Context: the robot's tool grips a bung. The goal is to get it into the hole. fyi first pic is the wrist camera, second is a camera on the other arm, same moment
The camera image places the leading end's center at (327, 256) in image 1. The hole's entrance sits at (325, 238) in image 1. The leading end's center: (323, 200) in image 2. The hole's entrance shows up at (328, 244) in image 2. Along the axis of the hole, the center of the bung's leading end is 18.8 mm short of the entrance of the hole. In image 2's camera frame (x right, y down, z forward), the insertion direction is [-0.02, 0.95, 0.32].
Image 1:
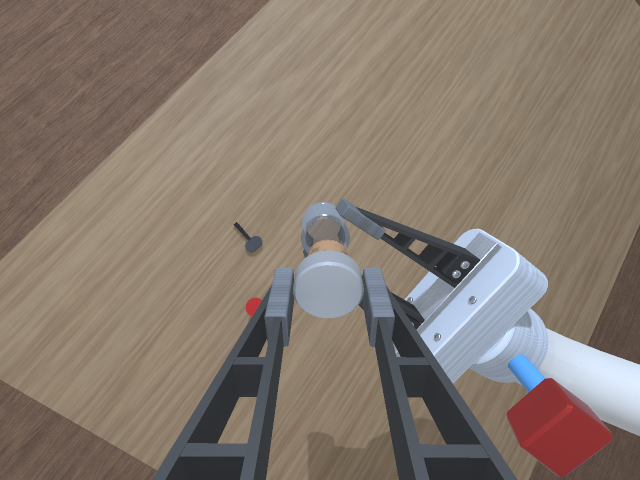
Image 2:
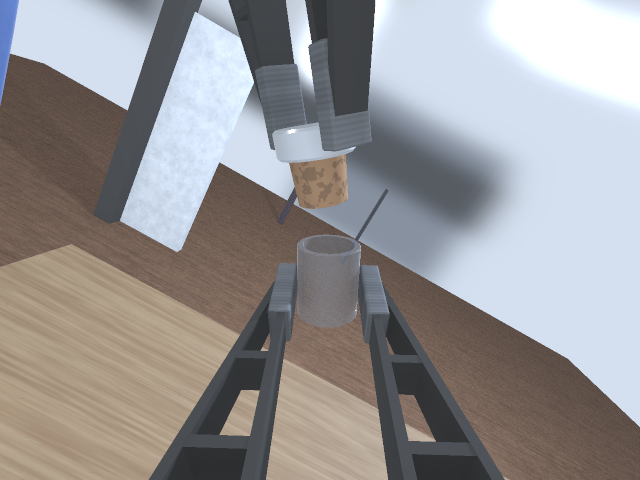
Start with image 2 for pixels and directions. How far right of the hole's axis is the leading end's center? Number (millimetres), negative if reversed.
-2.7
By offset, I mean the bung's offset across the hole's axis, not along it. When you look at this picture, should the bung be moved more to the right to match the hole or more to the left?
right
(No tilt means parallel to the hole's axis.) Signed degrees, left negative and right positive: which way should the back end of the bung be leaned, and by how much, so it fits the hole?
+9.4°
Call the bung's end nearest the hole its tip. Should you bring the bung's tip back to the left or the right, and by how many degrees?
The left, 9.4°
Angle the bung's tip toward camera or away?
toward
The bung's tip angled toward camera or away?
away
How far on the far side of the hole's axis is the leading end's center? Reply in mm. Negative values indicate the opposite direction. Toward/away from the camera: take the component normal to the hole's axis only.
-2.0
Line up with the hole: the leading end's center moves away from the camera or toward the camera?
Away
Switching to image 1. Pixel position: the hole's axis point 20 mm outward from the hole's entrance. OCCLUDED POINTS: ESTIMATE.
(327, 251)
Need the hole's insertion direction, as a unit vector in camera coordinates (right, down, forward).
[-0.03, -0.32, 0.95]
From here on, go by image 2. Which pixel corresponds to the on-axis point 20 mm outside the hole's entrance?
(330, 197)
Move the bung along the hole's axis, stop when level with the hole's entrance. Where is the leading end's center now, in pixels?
(322, 245)
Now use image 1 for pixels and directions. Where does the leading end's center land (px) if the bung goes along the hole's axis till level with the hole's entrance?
(325, 244)
